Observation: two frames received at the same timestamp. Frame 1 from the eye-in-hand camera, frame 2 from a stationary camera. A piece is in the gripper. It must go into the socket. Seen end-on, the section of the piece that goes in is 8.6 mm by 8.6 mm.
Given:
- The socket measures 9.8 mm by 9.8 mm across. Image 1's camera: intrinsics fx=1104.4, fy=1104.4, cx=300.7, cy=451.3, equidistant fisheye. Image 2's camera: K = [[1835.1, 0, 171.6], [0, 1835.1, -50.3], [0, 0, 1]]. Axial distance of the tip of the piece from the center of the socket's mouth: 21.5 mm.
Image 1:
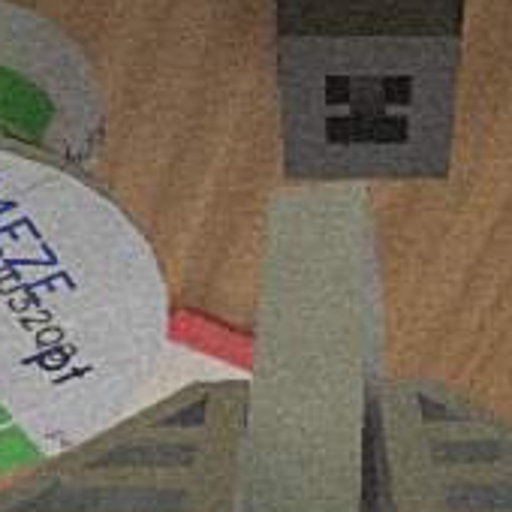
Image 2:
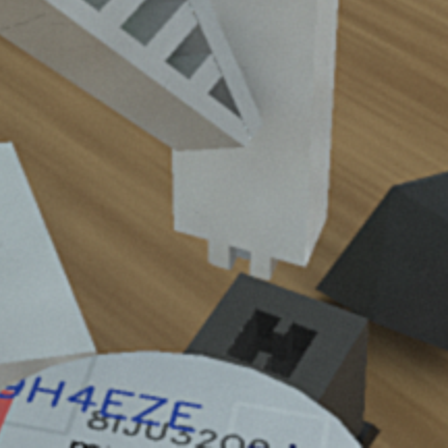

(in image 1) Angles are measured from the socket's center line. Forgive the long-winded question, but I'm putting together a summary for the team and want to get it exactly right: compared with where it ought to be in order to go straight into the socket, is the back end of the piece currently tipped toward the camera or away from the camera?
Away
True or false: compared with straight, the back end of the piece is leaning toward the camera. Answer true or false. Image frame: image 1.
false
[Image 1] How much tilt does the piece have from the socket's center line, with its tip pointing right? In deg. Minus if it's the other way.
3
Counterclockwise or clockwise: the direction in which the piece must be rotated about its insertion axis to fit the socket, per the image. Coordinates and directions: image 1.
clockwise
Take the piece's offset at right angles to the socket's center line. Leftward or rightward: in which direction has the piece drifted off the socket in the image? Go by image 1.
Leftward
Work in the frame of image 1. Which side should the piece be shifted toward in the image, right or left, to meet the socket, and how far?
Right, 4.7 mm
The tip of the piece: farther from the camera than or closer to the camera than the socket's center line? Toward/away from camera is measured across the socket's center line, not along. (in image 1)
closer
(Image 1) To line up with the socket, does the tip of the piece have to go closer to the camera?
no
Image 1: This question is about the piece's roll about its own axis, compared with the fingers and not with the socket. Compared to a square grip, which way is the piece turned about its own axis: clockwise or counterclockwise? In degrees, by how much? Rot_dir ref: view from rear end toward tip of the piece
counterclockwise, 8 degrees
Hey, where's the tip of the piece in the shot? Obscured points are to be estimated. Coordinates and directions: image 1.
(332, 216)
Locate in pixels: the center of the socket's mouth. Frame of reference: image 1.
(368, 110)
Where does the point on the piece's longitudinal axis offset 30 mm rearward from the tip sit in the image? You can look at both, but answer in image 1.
(321, 448)
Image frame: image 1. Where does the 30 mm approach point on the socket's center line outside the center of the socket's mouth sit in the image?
(382, 277)
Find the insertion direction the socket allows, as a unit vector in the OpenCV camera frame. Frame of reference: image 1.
[0.00, -0.78, 0.63]
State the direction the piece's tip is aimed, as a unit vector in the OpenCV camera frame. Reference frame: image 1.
[0.05, -0.81, 0.59]
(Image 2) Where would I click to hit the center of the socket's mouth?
(272, 342)
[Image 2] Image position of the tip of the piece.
(250, 252)
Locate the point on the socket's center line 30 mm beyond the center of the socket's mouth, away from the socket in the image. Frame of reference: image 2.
(272, 185)
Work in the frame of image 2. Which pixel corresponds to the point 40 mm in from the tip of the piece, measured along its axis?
(253, 29)
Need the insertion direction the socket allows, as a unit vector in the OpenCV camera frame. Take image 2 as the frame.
[0.03, 0.82, 0.58]
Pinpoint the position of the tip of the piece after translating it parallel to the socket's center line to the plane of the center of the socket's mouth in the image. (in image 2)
(251, 362)
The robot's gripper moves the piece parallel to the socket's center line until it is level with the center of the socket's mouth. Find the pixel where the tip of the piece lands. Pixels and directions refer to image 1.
(328, 103)
